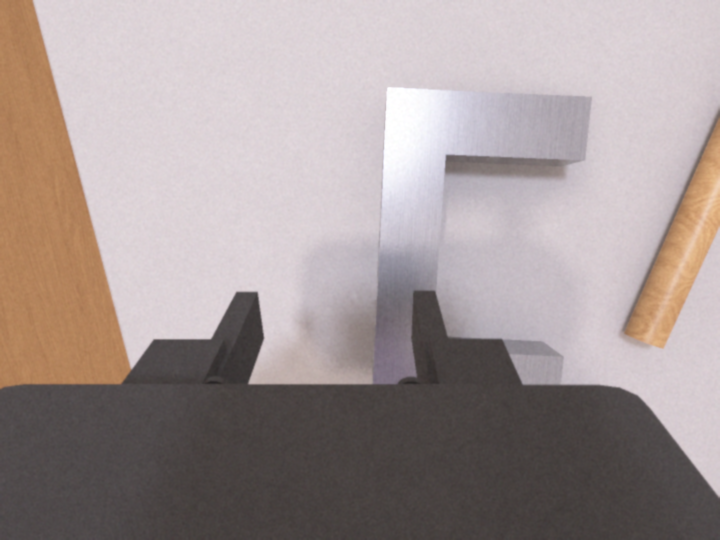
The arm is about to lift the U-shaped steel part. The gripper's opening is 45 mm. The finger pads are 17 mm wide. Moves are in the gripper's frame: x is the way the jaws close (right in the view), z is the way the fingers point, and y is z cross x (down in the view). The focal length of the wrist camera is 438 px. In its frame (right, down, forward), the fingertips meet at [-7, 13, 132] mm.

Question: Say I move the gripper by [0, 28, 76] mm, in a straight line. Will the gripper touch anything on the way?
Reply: Yes.
